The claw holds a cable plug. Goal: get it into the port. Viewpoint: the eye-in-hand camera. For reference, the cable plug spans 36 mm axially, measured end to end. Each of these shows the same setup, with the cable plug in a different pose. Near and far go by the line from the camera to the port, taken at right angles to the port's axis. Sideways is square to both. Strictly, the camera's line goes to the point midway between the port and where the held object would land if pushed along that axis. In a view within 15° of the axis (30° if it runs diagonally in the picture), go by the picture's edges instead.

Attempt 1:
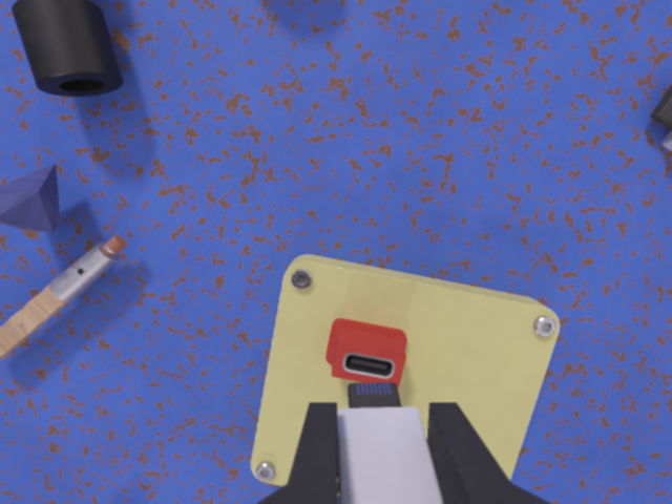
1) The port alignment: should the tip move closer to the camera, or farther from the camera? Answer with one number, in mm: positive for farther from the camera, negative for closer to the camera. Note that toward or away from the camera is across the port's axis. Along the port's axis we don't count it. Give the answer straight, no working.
-1.5

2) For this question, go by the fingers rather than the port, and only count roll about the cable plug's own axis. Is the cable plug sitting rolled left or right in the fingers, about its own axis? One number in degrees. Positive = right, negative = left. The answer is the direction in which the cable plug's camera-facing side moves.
+0.2

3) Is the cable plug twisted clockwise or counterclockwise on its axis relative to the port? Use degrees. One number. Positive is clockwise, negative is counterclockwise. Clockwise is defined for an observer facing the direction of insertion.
-11.2

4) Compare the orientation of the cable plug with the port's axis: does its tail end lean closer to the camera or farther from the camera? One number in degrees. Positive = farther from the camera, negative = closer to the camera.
+17.4
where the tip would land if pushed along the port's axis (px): (369, 370)
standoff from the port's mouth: 8.9 mm

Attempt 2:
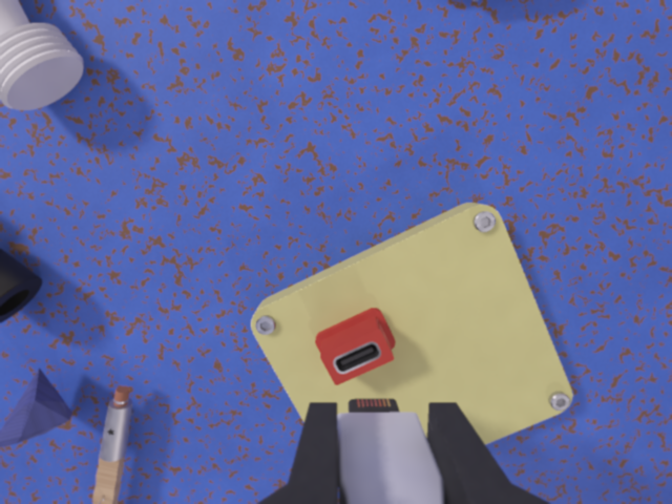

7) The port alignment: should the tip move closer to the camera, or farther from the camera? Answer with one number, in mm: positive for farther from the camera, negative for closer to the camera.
-6.9

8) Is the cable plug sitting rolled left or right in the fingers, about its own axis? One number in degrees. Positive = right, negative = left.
0.0

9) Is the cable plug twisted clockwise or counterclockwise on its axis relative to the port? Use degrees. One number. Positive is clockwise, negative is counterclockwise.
+26.3

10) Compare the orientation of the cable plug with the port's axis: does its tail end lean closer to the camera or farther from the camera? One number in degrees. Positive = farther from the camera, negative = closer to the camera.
-1.7
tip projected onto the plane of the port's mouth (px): (368, 377)
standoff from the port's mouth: 13.7 mm

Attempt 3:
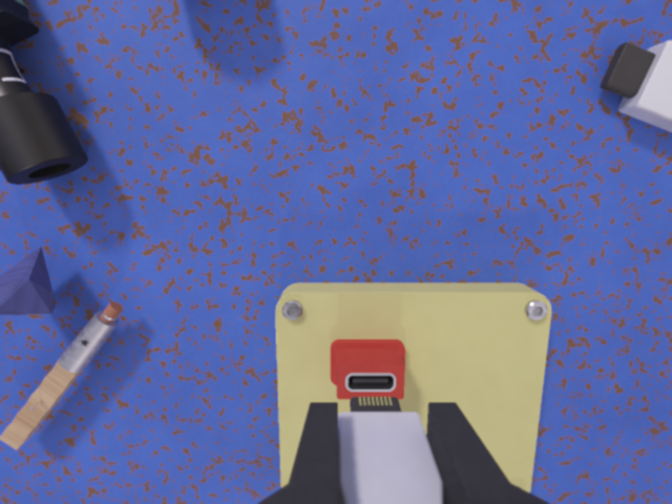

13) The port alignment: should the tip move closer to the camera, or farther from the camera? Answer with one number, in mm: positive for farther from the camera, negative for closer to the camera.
0.0

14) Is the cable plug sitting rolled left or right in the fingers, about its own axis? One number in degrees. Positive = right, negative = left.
0.0

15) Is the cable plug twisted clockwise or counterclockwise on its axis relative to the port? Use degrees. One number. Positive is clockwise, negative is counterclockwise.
0.0

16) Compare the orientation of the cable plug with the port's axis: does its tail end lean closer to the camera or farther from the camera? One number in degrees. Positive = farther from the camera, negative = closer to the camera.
0.0
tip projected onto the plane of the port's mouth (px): (370, 382)
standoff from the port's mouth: 10.2 mm

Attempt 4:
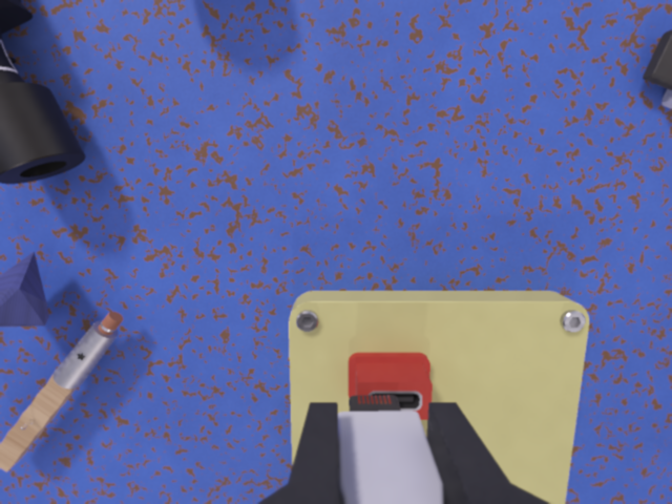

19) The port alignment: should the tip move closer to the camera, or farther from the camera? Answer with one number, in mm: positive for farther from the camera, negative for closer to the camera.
+1.3

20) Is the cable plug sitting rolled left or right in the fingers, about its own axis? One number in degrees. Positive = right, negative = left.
0.0

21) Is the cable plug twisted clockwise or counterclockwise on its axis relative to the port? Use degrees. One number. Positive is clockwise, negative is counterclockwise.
0.0

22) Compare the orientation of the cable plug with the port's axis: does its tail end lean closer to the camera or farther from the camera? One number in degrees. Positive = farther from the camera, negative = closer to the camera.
+2.2
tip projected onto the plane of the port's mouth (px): (373, 400)
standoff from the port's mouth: 0.3 mm

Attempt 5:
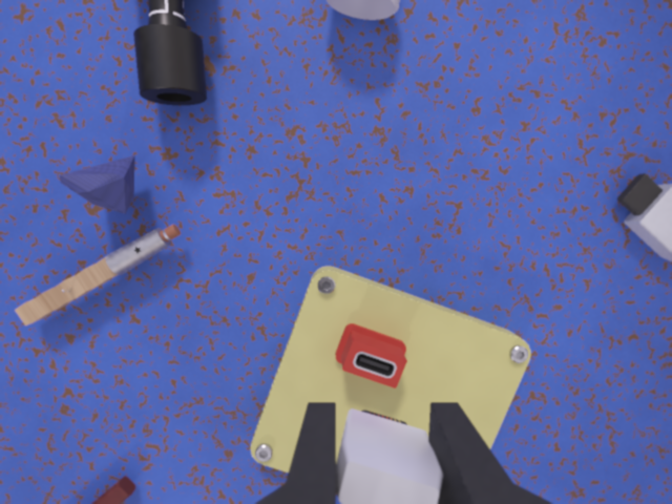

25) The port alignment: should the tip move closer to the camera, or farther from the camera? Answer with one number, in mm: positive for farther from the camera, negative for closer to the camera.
-3.5

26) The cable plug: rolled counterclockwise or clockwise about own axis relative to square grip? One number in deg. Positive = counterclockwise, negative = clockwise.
-14.6

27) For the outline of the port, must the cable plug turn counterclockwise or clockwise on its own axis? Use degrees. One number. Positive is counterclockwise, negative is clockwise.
-6.2

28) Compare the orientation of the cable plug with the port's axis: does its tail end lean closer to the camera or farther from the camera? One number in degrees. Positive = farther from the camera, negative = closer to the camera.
-14.5
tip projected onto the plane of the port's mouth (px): (370, 376)
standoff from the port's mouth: 27.4 mm

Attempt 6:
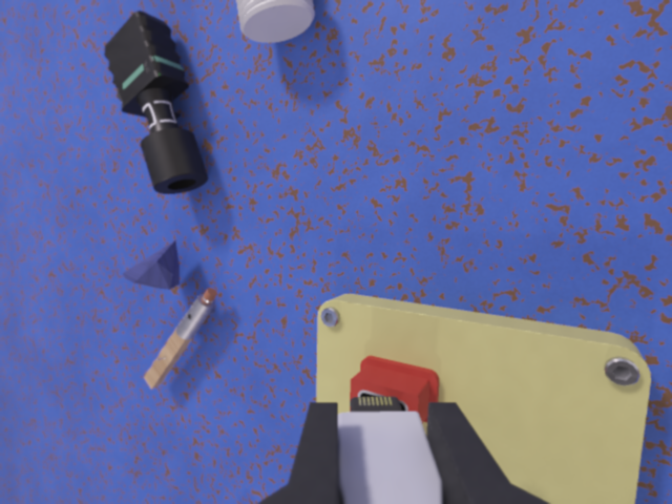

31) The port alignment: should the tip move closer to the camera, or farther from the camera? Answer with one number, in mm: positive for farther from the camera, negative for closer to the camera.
+1.0

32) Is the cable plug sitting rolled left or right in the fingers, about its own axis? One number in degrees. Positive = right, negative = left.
-1.0

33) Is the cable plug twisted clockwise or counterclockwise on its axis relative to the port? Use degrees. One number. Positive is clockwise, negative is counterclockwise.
-1.0
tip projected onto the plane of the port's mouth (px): (379, 397)
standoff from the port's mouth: 3.2 mm

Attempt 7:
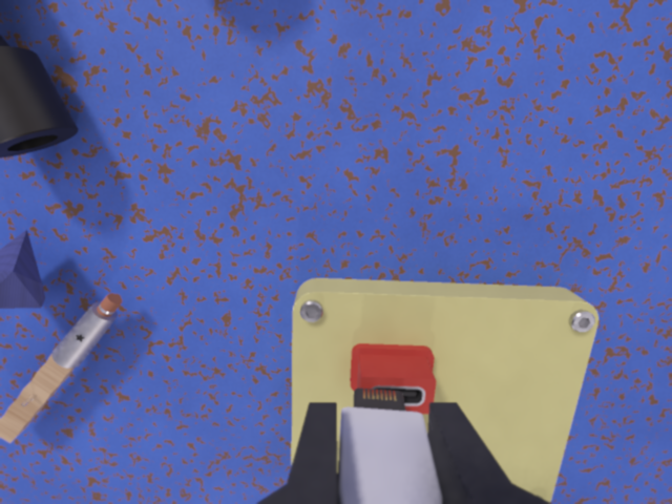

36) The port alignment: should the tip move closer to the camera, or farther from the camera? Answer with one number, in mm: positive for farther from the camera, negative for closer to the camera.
+1.5

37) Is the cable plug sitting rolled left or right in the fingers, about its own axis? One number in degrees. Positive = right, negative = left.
+3.2

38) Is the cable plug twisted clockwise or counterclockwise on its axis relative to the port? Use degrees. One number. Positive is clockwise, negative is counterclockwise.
+1.1

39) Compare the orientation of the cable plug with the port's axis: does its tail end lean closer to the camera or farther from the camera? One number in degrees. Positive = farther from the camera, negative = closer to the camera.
+2.1
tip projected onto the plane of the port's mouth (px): (377, 394)
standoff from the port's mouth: 0.4 mm

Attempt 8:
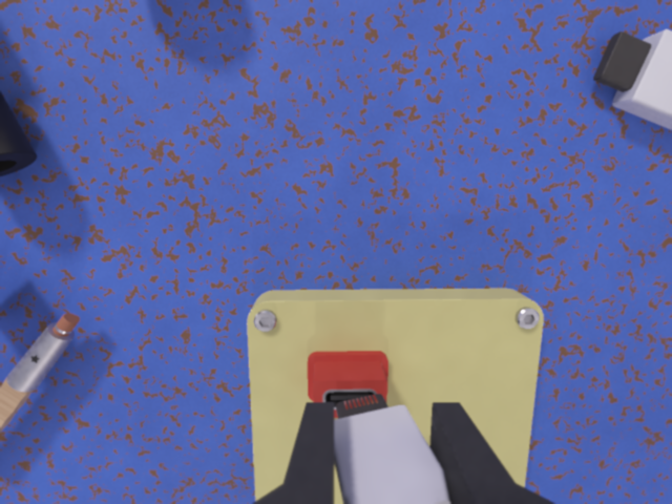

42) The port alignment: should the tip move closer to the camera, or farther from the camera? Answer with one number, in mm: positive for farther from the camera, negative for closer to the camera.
-0.9

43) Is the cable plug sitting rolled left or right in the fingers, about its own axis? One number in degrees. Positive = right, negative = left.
-7.8

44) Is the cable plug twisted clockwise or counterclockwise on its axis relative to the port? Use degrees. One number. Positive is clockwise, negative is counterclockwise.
-7.8
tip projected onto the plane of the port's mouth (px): (359, 401)
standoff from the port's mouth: 1.3 mm
